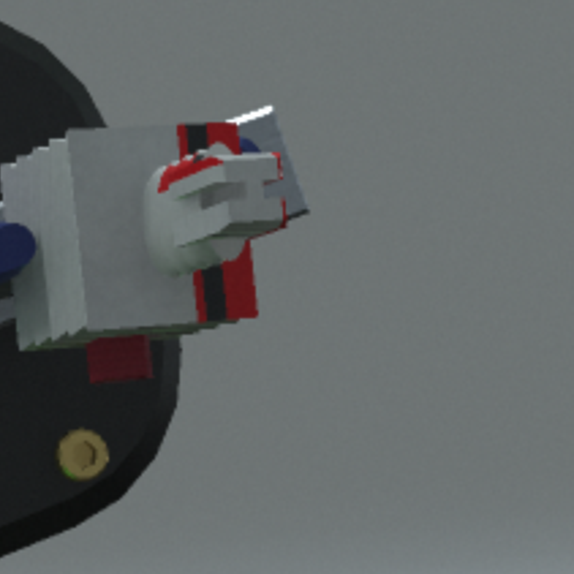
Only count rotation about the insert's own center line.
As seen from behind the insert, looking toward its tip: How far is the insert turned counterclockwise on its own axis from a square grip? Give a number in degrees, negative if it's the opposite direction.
15
